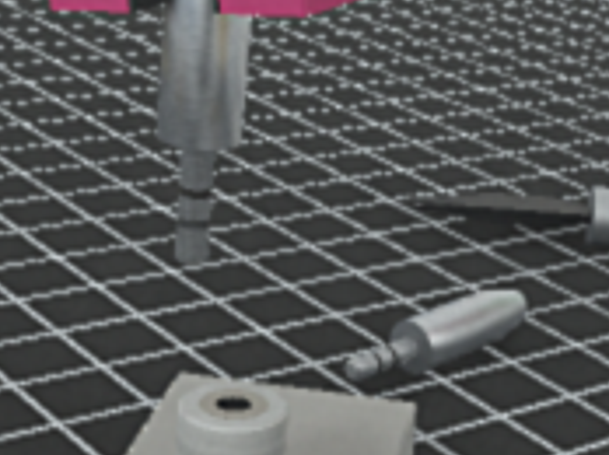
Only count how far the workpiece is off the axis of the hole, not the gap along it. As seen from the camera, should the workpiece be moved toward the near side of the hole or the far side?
near
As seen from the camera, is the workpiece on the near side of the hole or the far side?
far
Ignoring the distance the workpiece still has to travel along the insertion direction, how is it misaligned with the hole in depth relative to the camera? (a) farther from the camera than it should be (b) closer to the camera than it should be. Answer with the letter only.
a
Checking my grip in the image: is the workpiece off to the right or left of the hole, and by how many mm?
Left, 5.2 mm
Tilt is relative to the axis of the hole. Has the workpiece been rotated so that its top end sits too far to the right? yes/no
yes
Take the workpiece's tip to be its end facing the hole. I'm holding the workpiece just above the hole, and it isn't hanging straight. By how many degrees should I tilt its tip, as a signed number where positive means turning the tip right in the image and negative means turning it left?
2°
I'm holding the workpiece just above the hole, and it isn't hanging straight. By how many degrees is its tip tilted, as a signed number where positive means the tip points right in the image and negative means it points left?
-2°
